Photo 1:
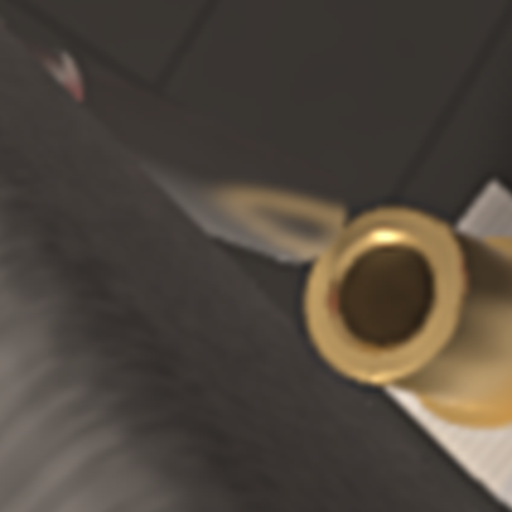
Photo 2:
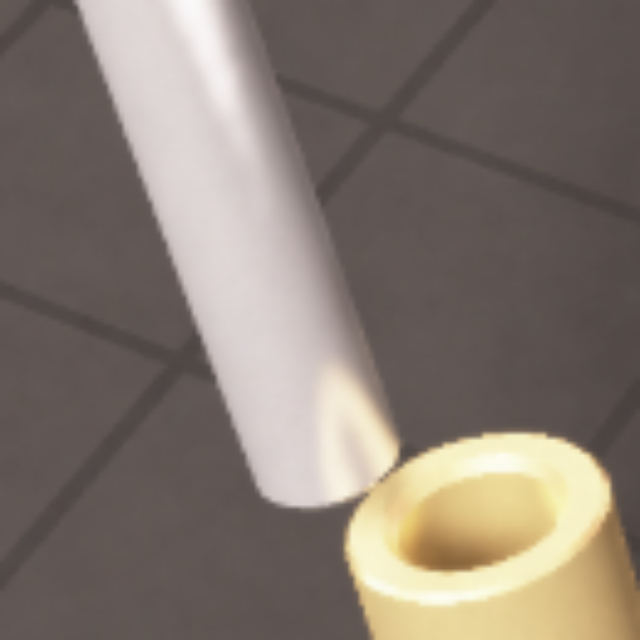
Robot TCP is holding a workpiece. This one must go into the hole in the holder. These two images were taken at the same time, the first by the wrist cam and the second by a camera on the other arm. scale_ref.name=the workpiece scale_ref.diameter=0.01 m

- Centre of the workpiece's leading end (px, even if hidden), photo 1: (307, 215)
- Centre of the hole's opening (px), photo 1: (382, 292)
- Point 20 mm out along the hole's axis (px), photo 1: (293, 257)
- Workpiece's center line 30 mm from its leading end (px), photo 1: (151, 153)
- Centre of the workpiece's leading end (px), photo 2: (331, 471)
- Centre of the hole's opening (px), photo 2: (475, 512)
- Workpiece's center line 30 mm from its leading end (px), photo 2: (197, 97)
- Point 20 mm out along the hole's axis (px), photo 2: (400, 259)
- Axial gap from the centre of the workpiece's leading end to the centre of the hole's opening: 0.3 mm
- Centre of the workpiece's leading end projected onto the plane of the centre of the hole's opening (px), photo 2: (333, 474)
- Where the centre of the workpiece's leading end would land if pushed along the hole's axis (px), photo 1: (308, 216)
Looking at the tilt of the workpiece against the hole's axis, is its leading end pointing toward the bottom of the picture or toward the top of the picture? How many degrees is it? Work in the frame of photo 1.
Up, 1°
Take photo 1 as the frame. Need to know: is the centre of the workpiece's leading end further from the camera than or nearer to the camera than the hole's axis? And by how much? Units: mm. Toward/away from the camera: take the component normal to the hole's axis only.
Further, 11.5 mm
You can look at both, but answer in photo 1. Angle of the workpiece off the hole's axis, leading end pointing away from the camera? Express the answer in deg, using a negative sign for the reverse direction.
-1
